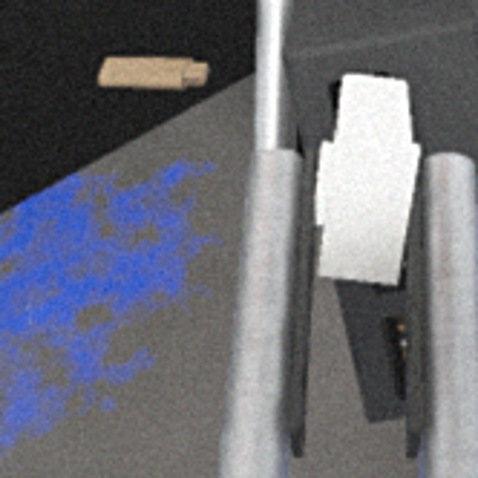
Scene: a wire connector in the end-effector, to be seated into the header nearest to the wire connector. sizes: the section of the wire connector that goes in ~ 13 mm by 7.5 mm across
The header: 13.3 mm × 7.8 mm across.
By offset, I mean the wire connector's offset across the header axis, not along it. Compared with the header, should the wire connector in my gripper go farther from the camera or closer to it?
It should go farther from the camera.
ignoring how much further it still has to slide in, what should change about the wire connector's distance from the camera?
make it farther
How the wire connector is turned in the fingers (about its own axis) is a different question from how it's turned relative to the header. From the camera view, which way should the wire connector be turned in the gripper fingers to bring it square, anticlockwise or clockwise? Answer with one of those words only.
anticlockwise
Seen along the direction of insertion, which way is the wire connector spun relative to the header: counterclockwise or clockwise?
It's spun clockwise.
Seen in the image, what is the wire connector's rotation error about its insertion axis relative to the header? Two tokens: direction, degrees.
clockwise 19
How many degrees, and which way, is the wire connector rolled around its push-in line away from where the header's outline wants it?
19° clockwise.
